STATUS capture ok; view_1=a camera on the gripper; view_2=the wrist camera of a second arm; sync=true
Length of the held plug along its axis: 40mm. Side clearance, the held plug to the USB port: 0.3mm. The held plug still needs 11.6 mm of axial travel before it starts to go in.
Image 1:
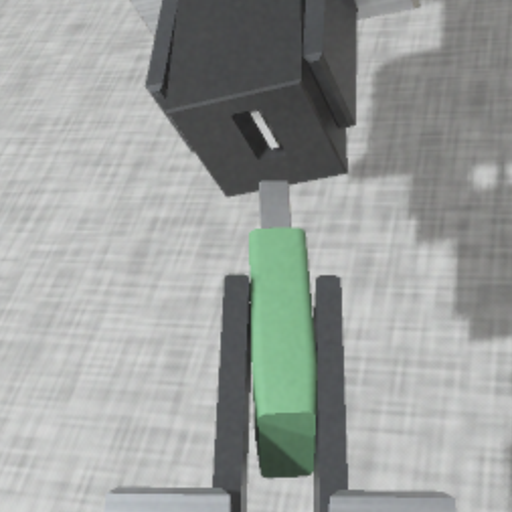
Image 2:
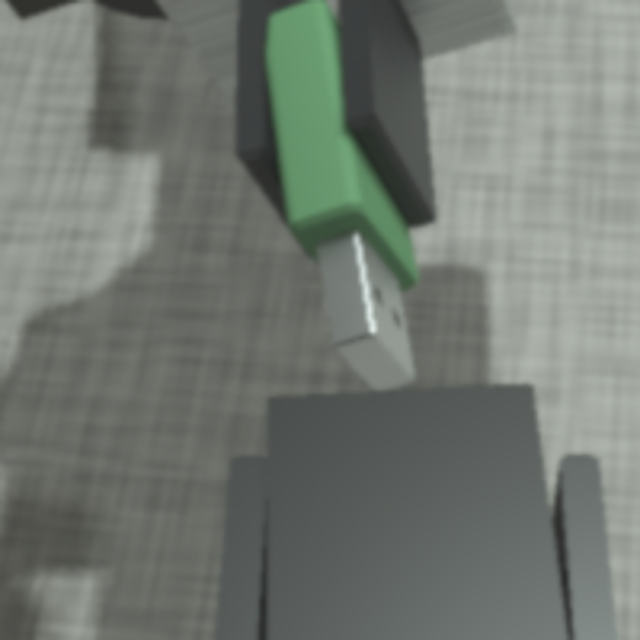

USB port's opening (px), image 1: (259, 135)
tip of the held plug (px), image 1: (273, 206)
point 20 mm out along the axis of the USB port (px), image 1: (256, 241)
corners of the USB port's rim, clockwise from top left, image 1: (230, 114), (260, 108), (287, 155), (258, 161)
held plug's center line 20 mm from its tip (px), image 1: (279, 313)
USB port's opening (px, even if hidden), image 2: (393, 448)
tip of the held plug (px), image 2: (375, 365)
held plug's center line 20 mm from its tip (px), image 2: (346, 195)
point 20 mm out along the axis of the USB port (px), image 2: (382, 271)
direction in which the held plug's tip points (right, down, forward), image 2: [0.15, 0.83, -0.53]
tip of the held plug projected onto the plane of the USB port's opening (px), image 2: (380, 470)
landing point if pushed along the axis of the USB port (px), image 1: (274, 147)
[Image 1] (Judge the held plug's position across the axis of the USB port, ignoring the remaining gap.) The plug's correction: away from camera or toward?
Toward the camera.
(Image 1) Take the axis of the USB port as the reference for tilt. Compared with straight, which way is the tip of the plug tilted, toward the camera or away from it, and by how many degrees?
Away from the camera, 8°
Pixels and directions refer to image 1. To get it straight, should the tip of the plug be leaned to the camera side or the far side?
Lean it 8° to the camera side.
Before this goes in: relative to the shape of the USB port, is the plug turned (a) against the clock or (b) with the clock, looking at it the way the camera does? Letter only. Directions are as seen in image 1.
b
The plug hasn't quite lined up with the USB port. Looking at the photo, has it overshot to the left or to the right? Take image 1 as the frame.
It has overshot to the right.
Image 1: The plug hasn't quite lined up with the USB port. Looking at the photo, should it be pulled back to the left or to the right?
It should be pulled back to the left.
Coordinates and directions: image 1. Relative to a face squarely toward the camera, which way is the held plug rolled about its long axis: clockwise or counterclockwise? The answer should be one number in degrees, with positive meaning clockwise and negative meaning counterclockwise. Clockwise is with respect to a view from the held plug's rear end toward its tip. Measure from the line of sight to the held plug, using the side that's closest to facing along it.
2
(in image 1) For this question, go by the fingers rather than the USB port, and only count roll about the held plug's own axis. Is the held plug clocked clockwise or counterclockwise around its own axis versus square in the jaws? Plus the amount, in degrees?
0°
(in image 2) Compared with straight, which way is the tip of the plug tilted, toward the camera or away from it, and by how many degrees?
Away from the camera, 7°
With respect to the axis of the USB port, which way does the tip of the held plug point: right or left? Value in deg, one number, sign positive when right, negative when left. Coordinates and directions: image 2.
6
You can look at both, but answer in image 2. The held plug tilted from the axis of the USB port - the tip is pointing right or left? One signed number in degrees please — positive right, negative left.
6
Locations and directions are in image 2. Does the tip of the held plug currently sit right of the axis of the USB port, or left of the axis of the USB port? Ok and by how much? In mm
1.3 mm left
